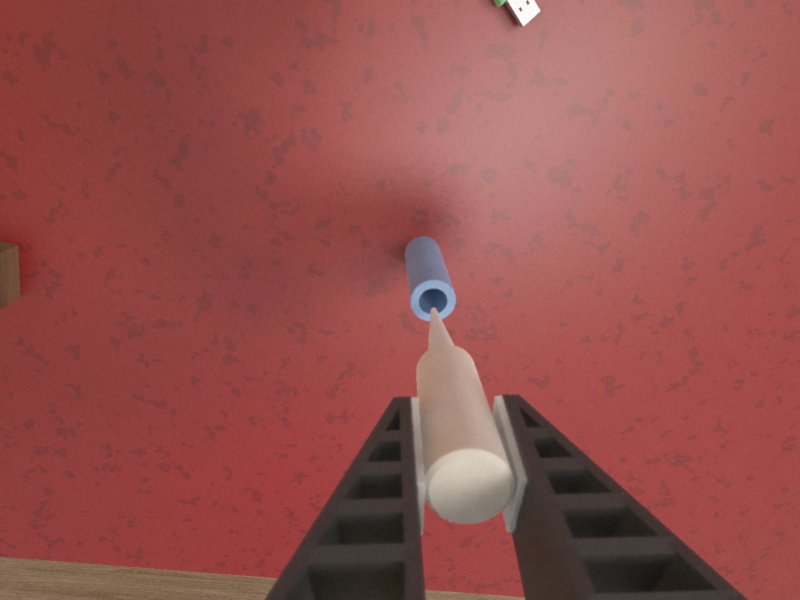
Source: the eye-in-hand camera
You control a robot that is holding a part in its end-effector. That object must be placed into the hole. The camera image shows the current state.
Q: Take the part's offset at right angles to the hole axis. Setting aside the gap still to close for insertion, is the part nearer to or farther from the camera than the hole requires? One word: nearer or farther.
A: farther
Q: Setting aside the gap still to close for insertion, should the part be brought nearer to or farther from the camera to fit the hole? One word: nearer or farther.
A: nearer
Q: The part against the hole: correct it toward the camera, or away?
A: toward the camera
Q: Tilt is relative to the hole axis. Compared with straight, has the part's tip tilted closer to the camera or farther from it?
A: Farther from the camera.
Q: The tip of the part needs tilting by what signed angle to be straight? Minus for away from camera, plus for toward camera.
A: +8°
